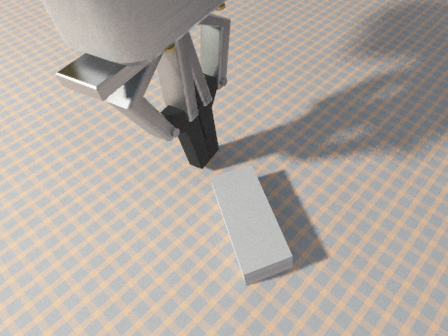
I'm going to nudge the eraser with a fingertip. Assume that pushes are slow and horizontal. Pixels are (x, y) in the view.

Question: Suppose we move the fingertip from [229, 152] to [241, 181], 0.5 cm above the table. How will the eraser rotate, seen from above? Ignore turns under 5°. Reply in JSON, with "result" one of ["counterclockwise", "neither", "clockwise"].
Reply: {"result": "neither"}
